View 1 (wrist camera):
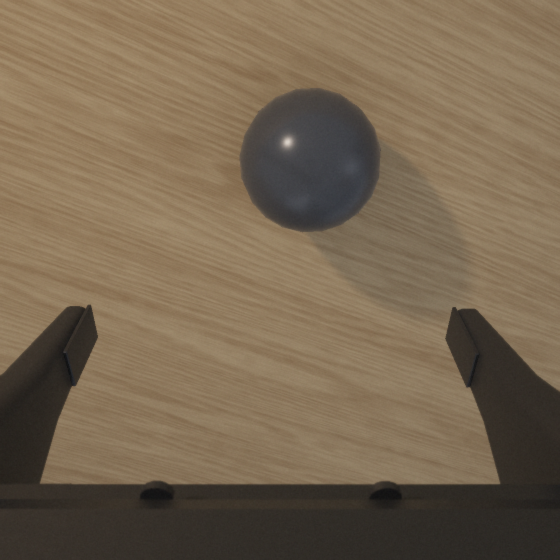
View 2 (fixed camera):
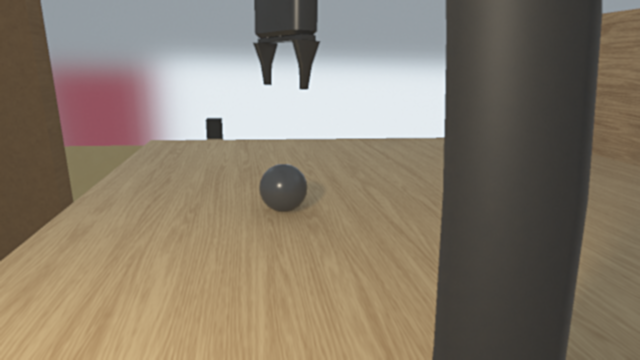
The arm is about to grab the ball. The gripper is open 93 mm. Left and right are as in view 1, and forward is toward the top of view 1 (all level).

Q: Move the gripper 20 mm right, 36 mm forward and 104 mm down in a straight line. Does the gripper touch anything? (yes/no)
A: no
